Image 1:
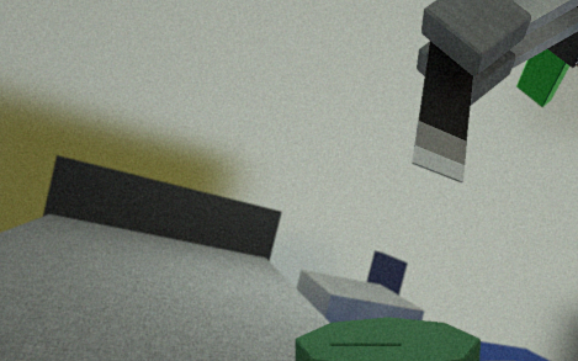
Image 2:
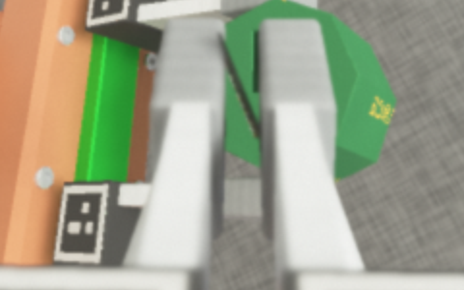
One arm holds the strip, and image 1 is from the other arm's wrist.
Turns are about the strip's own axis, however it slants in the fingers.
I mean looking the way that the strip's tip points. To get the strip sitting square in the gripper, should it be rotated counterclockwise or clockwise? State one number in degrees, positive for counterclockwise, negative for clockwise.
-24
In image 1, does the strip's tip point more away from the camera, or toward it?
toward
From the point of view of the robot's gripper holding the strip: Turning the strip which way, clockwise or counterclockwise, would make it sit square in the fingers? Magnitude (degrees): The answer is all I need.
clockwise, 24°
